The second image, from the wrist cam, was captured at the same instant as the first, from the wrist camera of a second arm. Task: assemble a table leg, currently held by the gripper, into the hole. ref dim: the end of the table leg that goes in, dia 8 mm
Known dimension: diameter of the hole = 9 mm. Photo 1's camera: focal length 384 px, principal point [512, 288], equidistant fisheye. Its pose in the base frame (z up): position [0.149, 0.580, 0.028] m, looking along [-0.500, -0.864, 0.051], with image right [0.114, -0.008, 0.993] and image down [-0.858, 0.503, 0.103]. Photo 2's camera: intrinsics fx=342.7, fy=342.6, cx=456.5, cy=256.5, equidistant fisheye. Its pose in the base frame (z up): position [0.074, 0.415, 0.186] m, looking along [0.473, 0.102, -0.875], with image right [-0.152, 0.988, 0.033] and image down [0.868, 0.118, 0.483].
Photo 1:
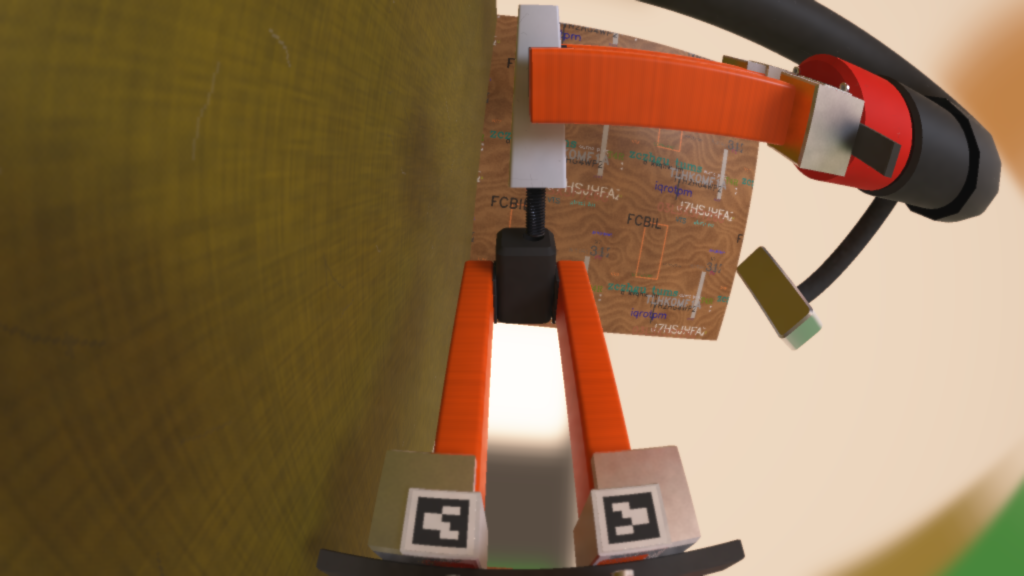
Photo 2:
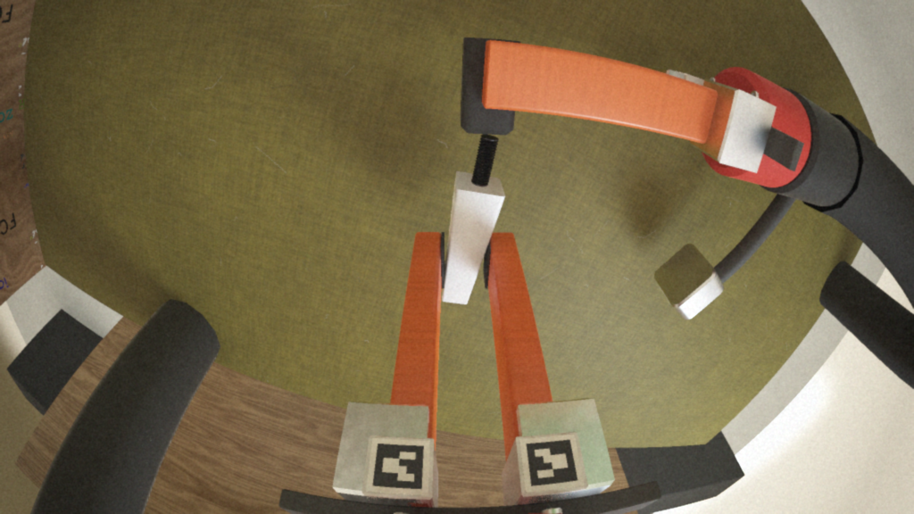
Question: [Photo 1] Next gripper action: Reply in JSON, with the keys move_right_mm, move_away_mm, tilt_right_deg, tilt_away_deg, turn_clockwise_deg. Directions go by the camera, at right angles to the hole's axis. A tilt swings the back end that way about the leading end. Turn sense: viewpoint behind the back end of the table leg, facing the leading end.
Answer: {"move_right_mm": -0.6, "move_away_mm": 2.8, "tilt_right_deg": 1, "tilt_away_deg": -8, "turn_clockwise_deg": 0}
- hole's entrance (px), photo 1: [533, 235]
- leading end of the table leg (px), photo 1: [535, 233]
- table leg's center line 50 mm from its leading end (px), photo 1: [537, 107]
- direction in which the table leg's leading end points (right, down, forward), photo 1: [0.00, 0.87, 0.49]
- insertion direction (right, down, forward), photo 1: [0.00, 0.80, 0.60]
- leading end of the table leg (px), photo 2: [489, 136]
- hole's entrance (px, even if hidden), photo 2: [483, 130]
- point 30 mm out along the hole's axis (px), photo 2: [479, 194]
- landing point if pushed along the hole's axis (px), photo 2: [490, 130]
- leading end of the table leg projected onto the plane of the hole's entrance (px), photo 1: [534, 239]
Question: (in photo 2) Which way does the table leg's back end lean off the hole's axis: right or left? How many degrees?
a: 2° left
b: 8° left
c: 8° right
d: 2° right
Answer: b
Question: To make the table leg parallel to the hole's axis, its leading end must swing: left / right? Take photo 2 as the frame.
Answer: left
